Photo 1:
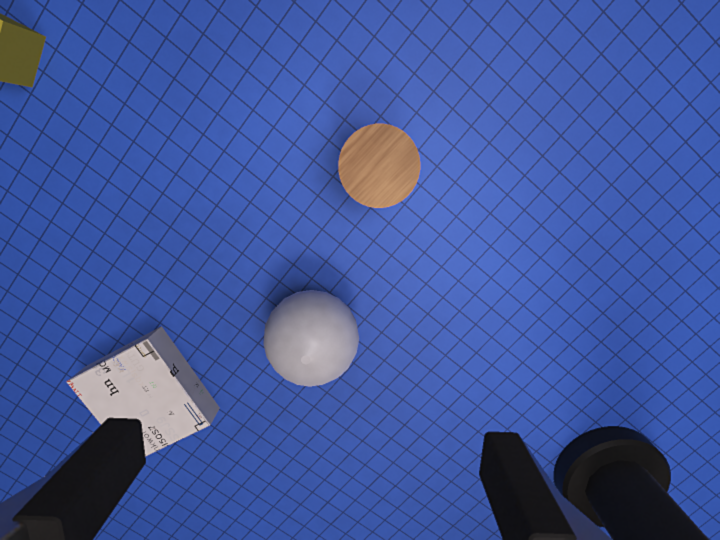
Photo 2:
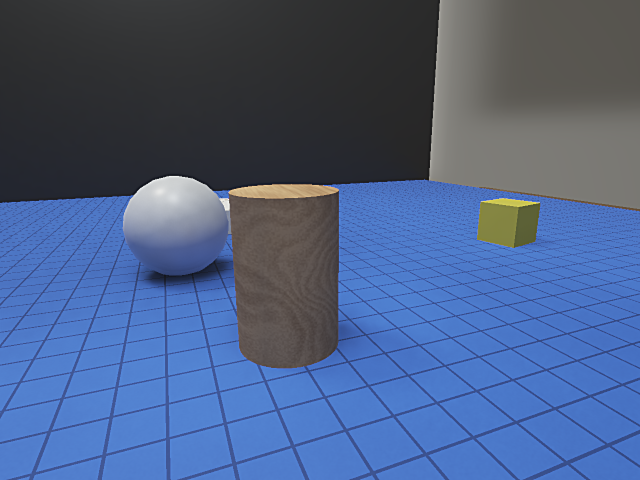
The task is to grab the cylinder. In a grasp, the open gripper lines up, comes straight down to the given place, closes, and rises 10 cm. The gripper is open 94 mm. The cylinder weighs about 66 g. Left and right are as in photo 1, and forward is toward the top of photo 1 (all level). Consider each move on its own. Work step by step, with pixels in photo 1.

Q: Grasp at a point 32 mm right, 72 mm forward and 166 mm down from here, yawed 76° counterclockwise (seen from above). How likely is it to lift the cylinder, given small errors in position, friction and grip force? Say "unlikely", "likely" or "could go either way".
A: Open fingertips: (368, 236) and (415, 84)
Their height above the table: 42 mm
Way in: clear.
The fingers overlap it by 27 mm from their tips.
Width at the pads: 44 mm
Once gripped, the pads press on it about 5° from head-on.
Weight: about 66 g
Center of mass: (377, 164), 8 mm horizontally from the middle of where it's gripped
The pads can hold that.
Answer: likely

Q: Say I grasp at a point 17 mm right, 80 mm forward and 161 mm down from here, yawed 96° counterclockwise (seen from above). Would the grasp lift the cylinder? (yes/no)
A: Open fingertips: (362, 63) and (372, 228)
Their height above the table: 47 mm
Way in: clear.
The fingers overlap it by 22 mm from their tips.
Width at the pads: 44 mm
Once gripped, the pads press on it head-on.
Weight: about 66 g
Center of mass: (377, 164), 5 mm horizontally from the middle of where it's gripped
The pads can hold that.
Answer: yes

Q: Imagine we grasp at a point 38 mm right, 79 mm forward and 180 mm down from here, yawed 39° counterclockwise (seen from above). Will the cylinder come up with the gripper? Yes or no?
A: Open fingertips: (341, 196) and (461, 104)
Their height above the table: 28 mm
Way in: clear.
The fingers overlap it by 41 mm from their tips.
Width at the pads: 44 mm
Once gripped, the pads press on it head-on.
Weight: about 66 g
Center of mass: (377, 164), 2 mm horizontally from the middle of where it's gripped
The pads can hold that.
Answer: Yes
